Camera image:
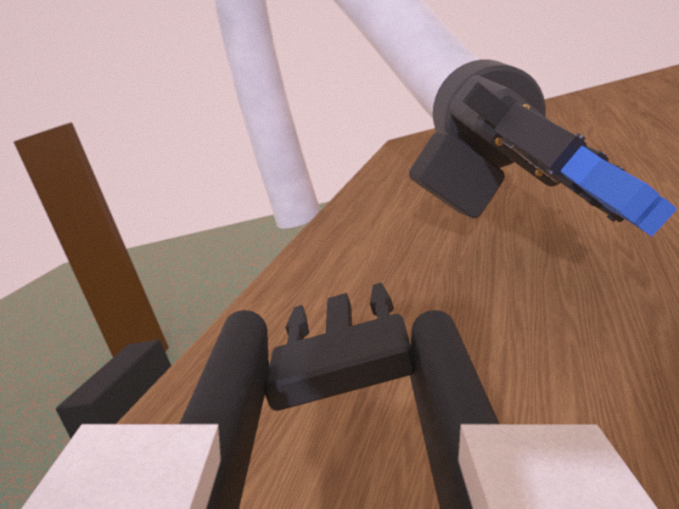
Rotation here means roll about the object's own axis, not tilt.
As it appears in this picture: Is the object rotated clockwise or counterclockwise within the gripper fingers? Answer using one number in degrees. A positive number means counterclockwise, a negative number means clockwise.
17
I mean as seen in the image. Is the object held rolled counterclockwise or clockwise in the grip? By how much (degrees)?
Counterclockwise, 17°
